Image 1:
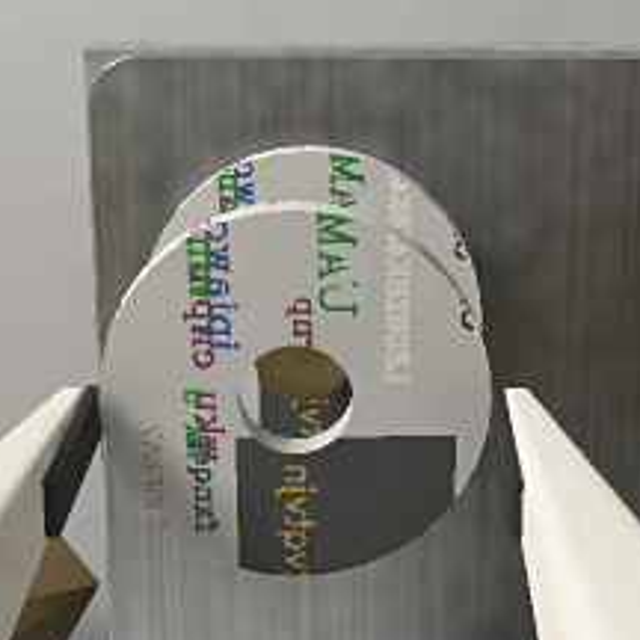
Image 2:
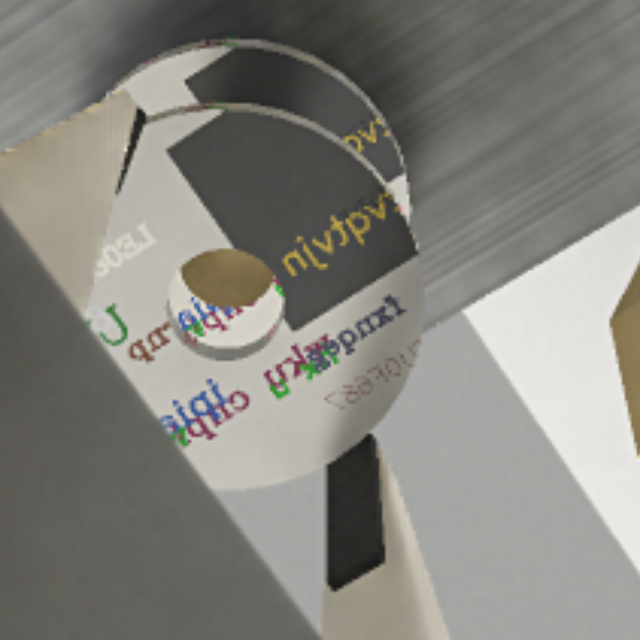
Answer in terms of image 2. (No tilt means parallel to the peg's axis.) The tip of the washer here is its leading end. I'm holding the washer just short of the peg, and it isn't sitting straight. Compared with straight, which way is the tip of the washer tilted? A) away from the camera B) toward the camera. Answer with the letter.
A
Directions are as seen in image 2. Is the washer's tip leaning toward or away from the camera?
It's leaning away from the camera.
